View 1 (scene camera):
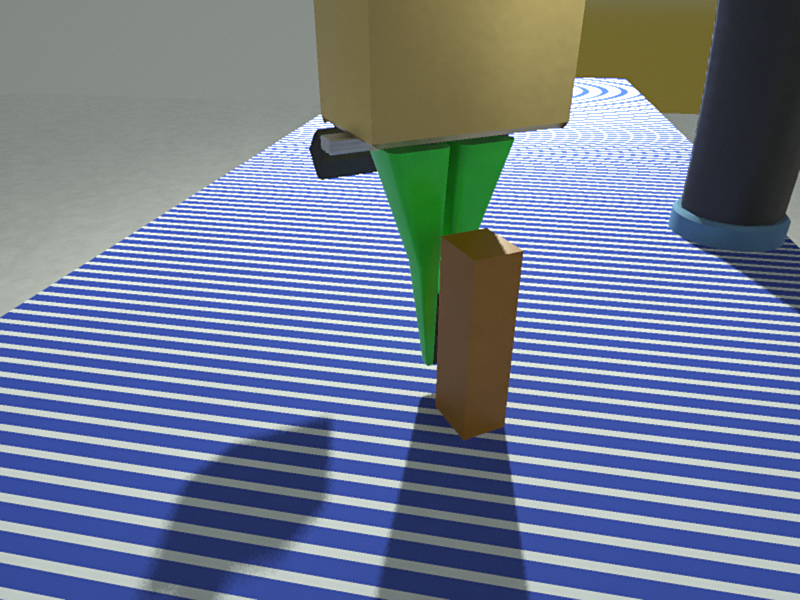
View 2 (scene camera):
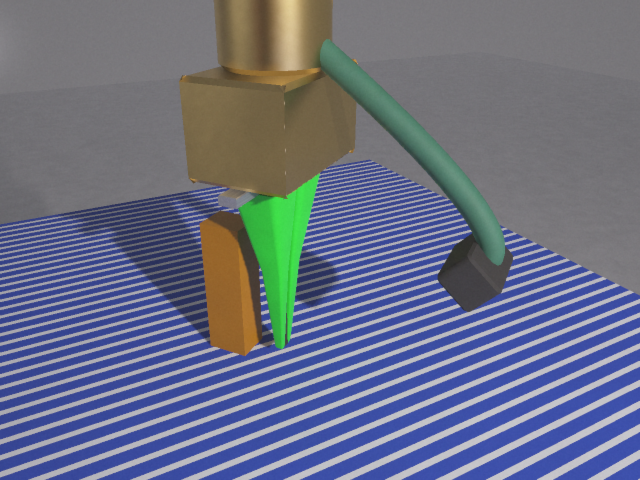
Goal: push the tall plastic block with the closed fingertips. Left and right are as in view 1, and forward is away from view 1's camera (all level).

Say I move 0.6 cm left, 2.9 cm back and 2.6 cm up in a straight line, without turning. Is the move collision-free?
No.
